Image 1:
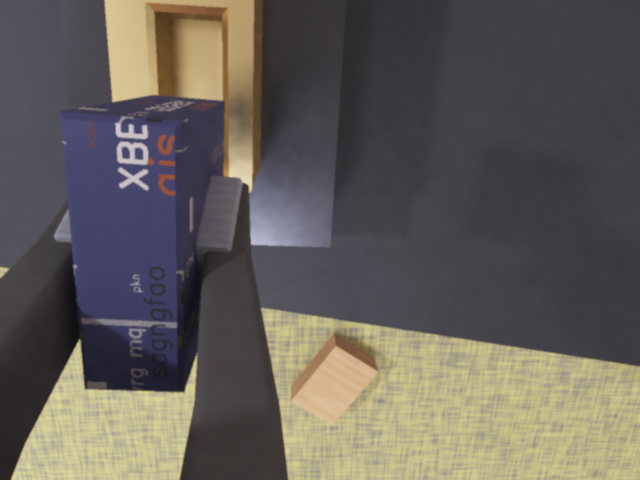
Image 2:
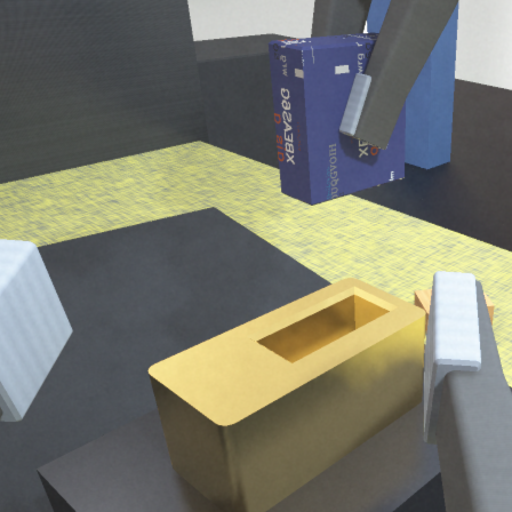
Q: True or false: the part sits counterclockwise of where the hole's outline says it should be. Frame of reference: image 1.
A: False.
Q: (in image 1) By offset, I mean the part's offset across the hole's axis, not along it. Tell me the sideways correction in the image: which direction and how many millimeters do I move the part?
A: Left, 7.2 mm
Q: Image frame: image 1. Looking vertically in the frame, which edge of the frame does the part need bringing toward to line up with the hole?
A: The top edge
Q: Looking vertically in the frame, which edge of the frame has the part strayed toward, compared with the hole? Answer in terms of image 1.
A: The bottom edge
